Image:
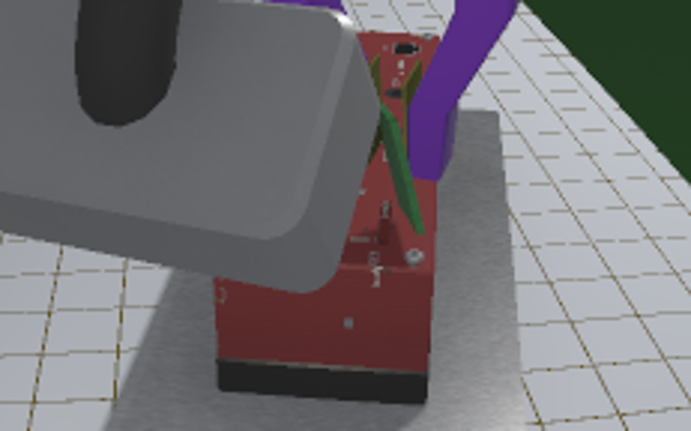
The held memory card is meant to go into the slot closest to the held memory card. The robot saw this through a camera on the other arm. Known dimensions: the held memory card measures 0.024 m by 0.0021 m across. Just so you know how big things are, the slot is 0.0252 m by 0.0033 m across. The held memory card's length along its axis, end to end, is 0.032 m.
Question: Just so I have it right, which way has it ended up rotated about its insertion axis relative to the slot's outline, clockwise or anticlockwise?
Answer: Anticlockwise
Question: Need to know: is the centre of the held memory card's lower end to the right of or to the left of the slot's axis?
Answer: Right
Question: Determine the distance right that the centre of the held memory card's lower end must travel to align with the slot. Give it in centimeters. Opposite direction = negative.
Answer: -0.7
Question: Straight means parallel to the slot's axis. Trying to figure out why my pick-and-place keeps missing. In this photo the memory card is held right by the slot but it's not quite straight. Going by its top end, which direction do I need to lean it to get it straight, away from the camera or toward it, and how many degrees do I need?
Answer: Toward the camera, 5°
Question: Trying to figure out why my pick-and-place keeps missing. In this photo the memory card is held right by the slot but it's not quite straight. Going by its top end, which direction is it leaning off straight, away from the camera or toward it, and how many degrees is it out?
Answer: Away from the camera, 5°
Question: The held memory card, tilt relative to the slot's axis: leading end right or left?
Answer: Right
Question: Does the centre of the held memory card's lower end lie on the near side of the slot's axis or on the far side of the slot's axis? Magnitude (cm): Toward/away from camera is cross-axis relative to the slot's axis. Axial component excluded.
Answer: 0.8 cm to the near side
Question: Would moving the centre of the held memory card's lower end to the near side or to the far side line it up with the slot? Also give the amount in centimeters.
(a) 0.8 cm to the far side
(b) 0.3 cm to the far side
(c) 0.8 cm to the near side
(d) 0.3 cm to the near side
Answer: a
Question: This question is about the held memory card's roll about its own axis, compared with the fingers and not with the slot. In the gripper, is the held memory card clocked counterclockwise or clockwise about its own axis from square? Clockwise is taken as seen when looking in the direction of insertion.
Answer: Counterclockwise
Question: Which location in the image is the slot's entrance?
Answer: [384, 223]
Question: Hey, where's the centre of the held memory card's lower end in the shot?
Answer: [411, 219]
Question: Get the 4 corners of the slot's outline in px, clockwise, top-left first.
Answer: [381, 202], [392, 202], [387, 246], [375, 245]
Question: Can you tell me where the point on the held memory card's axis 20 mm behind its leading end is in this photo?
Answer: [395, 151]
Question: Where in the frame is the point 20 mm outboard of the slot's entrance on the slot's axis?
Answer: [386, 159]
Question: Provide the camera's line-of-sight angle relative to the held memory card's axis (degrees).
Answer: 67
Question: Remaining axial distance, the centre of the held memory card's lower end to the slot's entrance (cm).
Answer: 0.6 cm
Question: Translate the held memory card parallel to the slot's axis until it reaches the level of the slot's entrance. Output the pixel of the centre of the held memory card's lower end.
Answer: [410, 239]
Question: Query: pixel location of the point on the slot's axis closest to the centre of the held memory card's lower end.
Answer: [385, 203]
